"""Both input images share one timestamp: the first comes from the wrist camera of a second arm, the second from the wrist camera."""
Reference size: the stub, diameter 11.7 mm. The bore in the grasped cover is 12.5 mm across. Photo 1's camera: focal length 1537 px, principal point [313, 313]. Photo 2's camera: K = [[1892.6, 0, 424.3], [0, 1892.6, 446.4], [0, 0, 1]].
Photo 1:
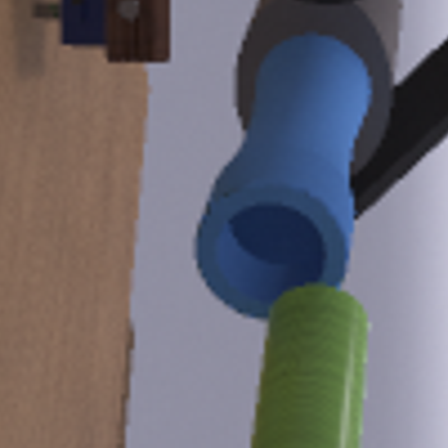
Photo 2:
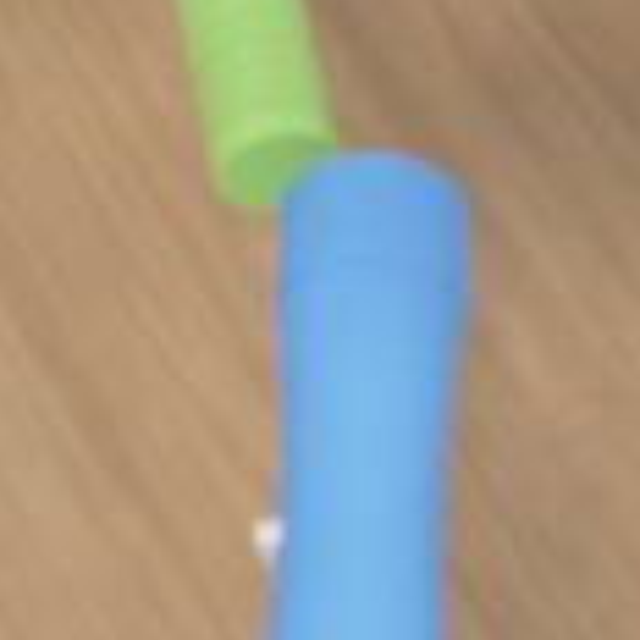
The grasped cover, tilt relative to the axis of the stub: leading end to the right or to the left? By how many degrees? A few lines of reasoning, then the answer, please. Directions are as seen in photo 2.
Leading end at [373, 208]
30 mm back along its center line: [361, 491]
If it were straight, that would be at [446, 486]
The difference has a component of 83.9 px to the left
At about 11.44 px/mm, that's 83.9 / 11.44 = 7.3 mm
Its tail end leans asin(7.3 / 30) = 14° that way, so its leading end points to the right
Final answer: Right, 14°
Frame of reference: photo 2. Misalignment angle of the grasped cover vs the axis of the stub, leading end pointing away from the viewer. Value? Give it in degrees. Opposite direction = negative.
2
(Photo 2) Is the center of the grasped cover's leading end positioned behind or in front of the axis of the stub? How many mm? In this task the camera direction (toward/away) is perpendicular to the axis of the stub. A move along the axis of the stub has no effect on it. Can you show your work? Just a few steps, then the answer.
Photo 2: leading end at [373, 208], stub at [279, 172]
Photo 1: leading end at [271, 254], stub at [318, 322]
Let g be the gap along the axis, d the offset away from photo 2's camera, and s the offset to the right in photo 2
s ≈ 7.7 mm
In photo 2 it looks 5.2 mm out along the axis: 0.82 g + 0.58 d - 0.02 s = 5.2
In photo 1 it looks -6.1 mm across the axis (right is positive): -1.0 d + 0.01 s = -6.1
Solving: g = 2.2 mm, d = 6.2 mm
Final answer: Behind, 6.2 mm
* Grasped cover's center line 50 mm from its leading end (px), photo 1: [309, 103]
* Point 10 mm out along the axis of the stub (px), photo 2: [300, 261]
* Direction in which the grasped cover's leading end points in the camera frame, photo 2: [0.02, -0.88, 0.47]
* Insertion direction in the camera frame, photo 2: [-0.22, -0.87, 0.44]
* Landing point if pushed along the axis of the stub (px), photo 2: [368, 189]
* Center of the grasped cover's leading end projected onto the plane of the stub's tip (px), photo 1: [269, 266]
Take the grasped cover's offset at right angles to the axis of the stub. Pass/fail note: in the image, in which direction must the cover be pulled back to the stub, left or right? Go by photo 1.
Right
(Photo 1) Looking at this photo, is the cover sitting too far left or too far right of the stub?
It's sitting too far left.
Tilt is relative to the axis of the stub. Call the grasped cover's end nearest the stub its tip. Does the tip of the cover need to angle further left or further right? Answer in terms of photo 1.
Further right
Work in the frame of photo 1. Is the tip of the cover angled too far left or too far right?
Too far left
